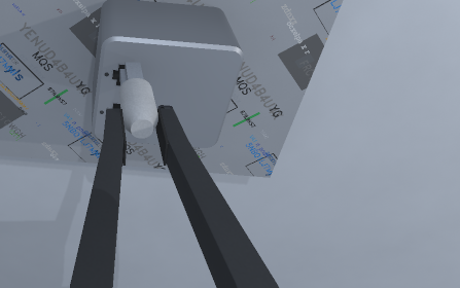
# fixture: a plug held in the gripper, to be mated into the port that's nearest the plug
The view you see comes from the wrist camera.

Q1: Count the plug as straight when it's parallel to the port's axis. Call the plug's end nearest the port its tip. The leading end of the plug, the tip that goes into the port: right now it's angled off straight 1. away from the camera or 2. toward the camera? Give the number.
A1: 1
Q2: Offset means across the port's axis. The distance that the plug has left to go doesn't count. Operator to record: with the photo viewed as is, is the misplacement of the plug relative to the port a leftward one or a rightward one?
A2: Rightward
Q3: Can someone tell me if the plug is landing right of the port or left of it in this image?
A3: It's landing right of it.
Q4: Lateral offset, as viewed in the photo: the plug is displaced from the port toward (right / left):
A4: Right
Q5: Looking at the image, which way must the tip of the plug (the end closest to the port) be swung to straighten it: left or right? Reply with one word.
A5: right
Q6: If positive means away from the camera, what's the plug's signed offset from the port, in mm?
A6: -2.3 mm
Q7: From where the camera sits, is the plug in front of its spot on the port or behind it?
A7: in front
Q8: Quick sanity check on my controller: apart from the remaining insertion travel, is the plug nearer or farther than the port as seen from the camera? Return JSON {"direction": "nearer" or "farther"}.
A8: {"direction": "nearer"}
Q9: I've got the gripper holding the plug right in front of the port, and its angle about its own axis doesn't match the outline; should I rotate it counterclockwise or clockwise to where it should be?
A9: Rotate it 5° clockwise.
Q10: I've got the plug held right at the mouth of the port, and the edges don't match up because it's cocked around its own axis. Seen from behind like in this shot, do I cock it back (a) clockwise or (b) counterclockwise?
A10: a
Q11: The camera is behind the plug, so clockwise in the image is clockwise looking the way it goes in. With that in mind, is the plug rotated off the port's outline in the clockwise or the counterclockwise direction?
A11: It's rotated off in the counterclockwise direction.
